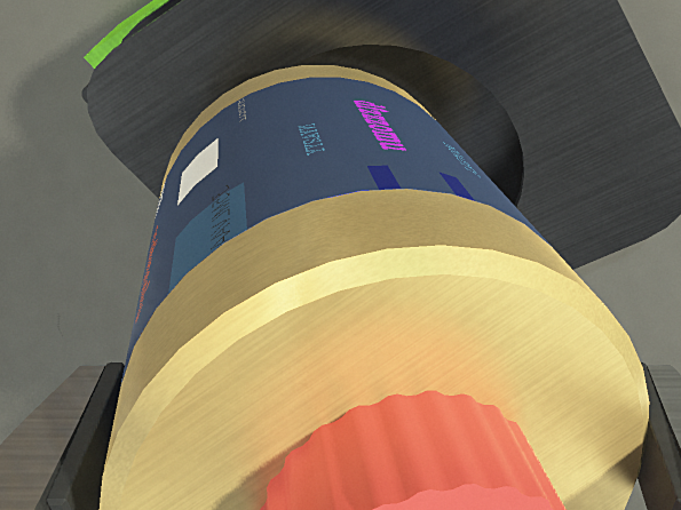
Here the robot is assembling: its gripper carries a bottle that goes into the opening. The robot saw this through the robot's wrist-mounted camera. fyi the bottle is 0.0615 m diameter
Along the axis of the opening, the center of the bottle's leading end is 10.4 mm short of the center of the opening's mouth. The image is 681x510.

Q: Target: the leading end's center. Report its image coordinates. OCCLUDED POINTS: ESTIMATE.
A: (315, 205)

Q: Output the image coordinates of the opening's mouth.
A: (378, 178)

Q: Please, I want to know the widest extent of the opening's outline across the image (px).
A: 289 px

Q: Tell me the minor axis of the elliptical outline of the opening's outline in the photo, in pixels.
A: 238 px

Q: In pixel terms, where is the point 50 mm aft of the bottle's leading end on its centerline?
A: (357, 350)

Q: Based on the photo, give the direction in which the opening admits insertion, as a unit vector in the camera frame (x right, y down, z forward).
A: [0.04, -0.55, 0.83]

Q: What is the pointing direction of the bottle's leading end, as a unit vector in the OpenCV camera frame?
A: [-0.23, -0.37, 0.90]

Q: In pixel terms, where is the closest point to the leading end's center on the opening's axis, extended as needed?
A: (375, 206)

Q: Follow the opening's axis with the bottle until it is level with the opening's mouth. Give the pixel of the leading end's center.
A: (322, 177)

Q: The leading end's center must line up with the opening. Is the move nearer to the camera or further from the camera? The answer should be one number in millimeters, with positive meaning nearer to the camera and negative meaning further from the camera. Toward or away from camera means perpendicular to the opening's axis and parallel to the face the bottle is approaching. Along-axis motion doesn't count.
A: 2.6

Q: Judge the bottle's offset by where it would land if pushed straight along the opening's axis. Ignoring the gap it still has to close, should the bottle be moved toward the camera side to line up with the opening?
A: Yes

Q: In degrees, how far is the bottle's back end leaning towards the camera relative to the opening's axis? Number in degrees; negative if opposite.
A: 14

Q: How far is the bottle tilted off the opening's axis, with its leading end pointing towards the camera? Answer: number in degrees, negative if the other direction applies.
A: -14

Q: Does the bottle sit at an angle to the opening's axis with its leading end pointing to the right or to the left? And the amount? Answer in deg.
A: Left, 13°

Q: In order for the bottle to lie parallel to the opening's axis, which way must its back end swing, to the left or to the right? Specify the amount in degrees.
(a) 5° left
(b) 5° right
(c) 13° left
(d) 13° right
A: c
